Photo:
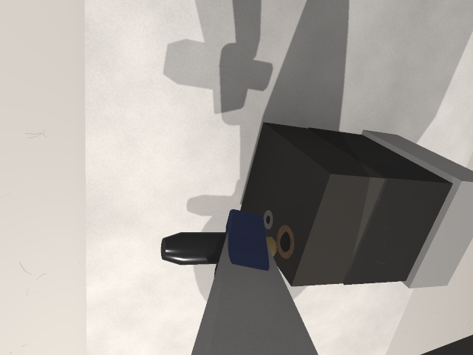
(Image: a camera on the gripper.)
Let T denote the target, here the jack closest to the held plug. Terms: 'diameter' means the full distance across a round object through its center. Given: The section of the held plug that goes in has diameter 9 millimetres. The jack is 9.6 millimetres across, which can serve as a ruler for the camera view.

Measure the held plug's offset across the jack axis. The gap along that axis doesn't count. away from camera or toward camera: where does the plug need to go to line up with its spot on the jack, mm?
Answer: away from camera, 4.2 mm
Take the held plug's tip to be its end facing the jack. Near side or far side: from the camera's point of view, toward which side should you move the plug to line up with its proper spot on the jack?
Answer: Far side
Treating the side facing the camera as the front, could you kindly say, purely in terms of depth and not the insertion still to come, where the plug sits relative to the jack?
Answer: In front of it
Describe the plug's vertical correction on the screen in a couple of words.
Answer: Move it up
